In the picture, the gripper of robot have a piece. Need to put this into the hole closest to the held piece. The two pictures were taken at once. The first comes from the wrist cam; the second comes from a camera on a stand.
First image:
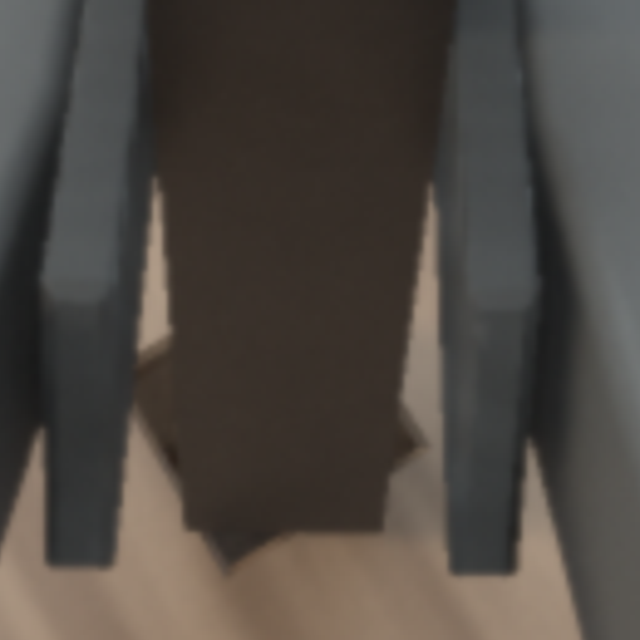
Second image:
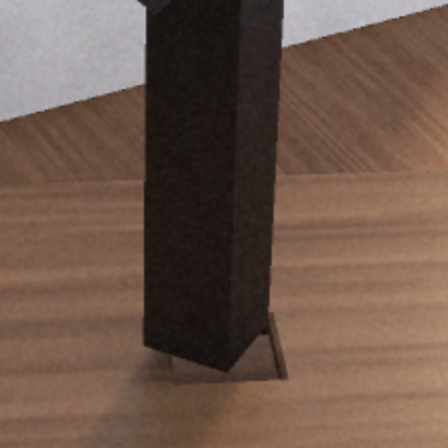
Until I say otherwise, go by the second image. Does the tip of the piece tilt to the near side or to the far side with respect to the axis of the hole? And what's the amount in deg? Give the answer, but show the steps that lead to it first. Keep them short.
If it were straight, the piece would be seen about 54° from end-on
It's seen about 54° from end-on
Its upper end leans 54 - 54 = 0°
Answer: 0°
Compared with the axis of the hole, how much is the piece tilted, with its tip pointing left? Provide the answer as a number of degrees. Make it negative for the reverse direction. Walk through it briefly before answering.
Tip at (206, 338)
30 mm back along its center line: (212, 119)
If it were straight, that would be at (212, 119)
The difference has a component of 0.0 px left
At about 9.02 px/mm, that's 0.0 / 9.02 = 0.0 mm
Its upper end leans asin(0.0 / 30) = 0° that way
Answer: 0
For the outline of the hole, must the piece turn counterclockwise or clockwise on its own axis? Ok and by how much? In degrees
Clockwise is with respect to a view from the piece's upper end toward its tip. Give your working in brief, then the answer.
Across its tip, its midline runs from (168, 326) to (244, 350)
Matched to the hole, that would run from (163, 340) to (248, 336)
So it's rolled about 33° clockwise
Answer: counterclockwise, 33°
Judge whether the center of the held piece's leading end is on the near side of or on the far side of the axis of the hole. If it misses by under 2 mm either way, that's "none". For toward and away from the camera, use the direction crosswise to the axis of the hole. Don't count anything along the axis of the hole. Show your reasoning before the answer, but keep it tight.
The second image: tip at (206, 338), hole at (223, 347)
The first image: tip at (286, 435), hole at (268, 409)
Let g be the gap along the axis, d the offset away from the second image's camera, and s the offset to the right in the second image
s ≈ -2.2 mm
In the second image it looks 1.1 mm out along the axis: 0.81 g + 0.59 d = 1.1
In the first image it looks 1.1 mm across the axis (right is positive): -0.91 d - 0.41 s = 1.1
Solving: g = 1.5 mm, d = -0.2 mm
Answer: none
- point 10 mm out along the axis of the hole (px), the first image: (269, 355)
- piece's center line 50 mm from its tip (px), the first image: (298, 92)
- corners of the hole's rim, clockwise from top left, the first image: (119, 374), (305, 263), (418, 445), (229, 565)
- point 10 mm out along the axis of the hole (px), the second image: (226, 278)
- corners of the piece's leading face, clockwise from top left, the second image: (187, 305), (262, 328), (225, 372), (148, 348)
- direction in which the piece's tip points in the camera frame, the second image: [-0.06, 0.78, 0.62]
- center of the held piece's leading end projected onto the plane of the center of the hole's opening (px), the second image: (205, 348)
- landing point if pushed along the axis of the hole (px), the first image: (286, 442)
